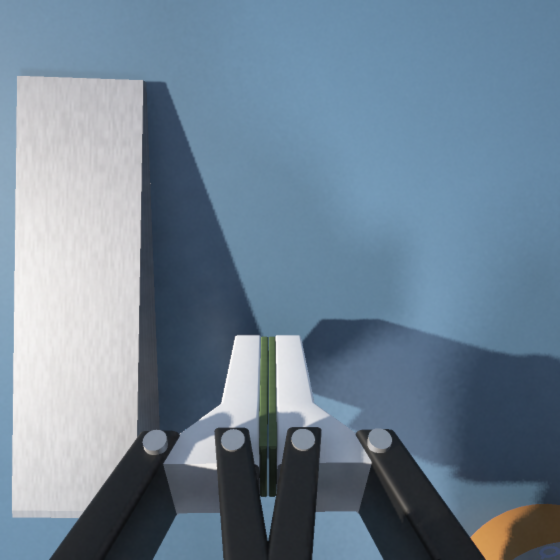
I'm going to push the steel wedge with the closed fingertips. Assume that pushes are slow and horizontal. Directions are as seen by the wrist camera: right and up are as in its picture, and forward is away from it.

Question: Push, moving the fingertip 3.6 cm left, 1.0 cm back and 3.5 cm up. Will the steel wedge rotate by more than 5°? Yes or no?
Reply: Yes
